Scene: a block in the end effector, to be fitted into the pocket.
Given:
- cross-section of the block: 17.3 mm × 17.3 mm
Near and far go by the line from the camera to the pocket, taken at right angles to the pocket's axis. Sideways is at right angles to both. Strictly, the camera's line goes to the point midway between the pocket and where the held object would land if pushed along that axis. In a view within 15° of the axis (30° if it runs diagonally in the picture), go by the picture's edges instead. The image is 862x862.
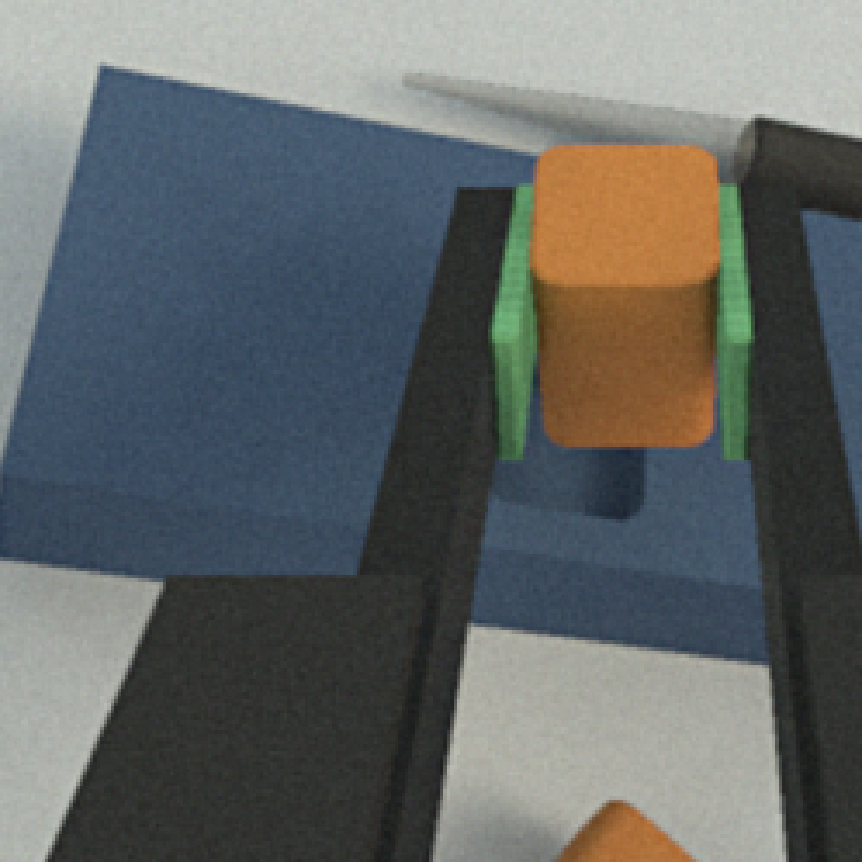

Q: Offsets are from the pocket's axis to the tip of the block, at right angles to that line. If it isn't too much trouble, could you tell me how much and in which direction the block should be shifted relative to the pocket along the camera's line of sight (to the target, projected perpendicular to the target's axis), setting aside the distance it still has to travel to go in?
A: 2.0 mm toward the camera

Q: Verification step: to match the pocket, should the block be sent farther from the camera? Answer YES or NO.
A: NO

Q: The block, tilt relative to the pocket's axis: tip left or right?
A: Right

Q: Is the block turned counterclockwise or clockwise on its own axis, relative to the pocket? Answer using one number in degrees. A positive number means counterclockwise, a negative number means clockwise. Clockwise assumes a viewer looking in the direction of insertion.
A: 0
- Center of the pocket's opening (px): (567, 437)
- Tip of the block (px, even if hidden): (628, 379)
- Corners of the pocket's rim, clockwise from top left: (492, 351), (647, 379), (644, 524), (480, 499)
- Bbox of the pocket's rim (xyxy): [480, 351, 647, 524]
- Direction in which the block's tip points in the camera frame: [0.00, 0.64, 0.77]
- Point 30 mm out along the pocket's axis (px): (652, 296)

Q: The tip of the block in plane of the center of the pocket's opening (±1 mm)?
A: No
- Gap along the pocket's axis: 0.0127 m
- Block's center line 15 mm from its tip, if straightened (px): (674, 306)
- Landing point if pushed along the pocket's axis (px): (594, 434)
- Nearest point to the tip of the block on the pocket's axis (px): (600, 381)
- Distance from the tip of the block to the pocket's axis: 0.0032 m
